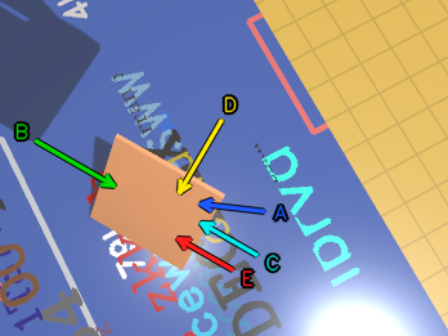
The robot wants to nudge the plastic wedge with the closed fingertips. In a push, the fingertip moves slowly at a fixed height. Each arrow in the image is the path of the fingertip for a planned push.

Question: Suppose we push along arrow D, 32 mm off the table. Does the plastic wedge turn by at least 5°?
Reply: Yes.
